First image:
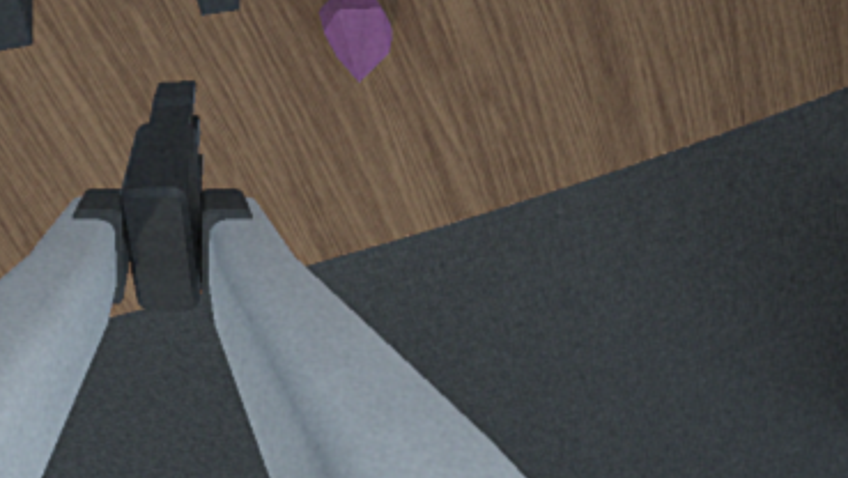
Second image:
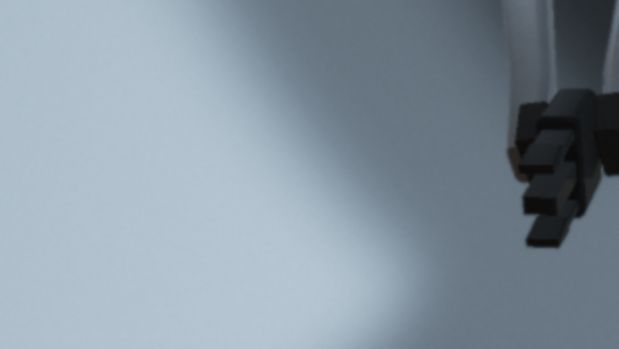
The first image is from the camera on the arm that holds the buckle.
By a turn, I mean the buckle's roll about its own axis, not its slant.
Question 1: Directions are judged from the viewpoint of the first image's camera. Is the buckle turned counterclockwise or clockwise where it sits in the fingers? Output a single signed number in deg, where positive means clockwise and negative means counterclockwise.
-6

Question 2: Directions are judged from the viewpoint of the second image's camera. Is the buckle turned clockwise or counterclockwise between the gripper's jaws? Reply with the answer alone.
clockwise

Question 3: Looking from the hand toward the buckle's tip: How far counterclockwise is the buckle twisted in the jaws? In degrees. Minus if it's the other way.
6

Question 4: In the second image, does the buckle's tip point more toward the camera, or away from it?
toward
